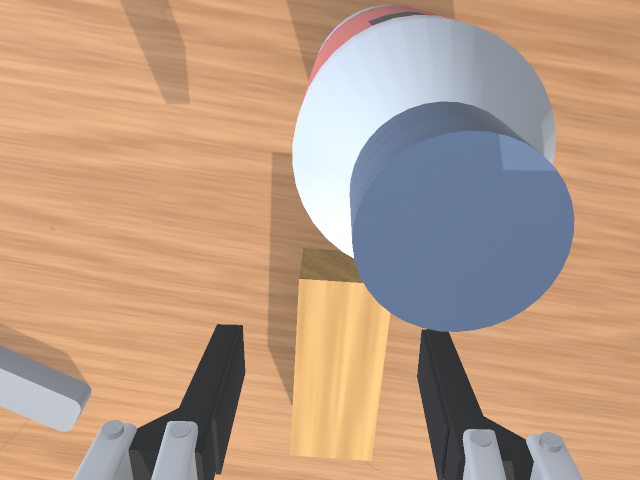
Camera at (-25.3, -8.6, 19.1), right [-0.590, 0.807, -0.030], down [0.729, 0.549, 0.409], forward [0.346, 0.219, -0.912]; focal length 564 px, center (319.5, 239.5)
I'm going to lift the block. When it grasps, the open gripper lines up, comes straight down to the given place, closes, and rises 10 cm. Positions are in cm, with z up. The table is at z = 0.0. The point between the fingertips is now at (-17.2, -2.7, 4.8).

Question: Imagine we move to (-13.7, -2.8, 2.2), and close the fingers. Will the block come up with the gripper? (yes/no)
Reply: no

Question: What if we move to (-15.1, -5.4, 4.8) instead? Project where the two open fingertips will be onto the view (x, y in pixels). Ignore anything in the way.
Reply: (134, 348) and (306, 352)

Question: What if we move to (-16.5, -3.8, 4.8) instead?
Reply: (202, 343) and (376, 348)

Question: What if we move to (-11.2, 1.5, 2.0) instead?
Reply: (262, 458) and (394, 461)
